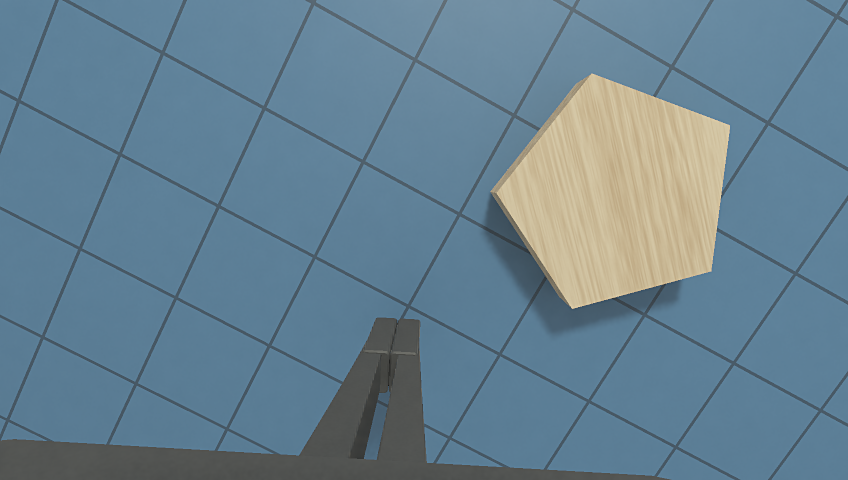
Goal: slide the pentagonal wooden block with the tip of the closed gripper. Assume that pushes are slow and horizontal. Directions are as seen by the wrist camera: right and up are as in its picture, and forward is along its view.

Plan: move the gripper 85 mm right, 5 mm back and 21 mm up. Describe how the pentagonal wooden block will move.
It slides, and turns counterclockwise by about 35° (seen from above).
